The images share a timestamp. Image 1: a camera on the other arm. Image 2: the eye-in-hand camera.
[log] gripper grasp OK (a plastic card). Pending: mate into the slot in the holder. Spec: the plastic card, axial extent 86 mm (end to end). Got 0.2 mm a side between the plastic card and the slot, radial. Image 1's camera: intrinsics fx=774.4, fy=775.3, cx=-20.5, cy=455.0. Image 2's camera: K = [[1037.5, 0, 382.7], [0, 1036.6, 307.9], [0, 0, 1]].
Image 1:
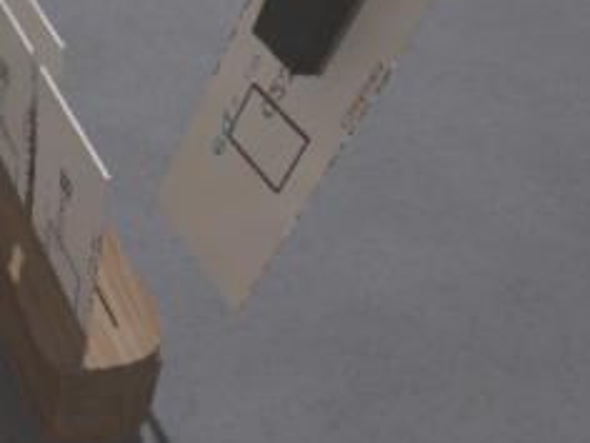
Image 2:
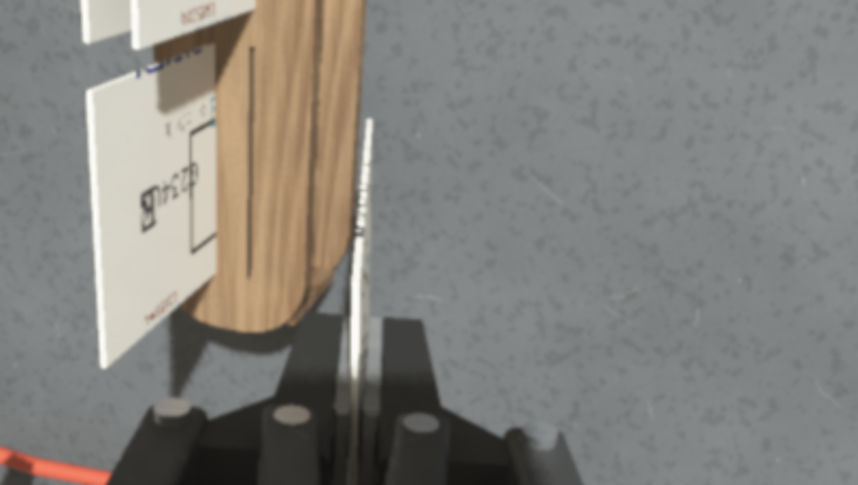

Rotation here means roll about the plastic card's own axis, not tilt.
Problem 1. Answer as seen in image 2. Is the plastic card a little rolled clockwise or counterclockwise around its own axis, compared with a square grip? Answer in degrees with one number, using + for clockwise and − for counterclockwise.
-3
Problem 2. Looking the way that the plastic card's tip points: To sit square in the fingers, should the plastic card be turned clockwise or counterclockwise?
Clockwise
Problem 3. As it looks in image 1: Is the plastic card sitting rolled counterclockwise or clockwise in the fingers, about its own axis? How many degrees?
Counterclockwise, 3°
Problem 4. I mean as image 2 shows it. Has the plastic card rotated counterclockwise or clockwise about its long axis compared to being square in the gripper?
Counterclockwise
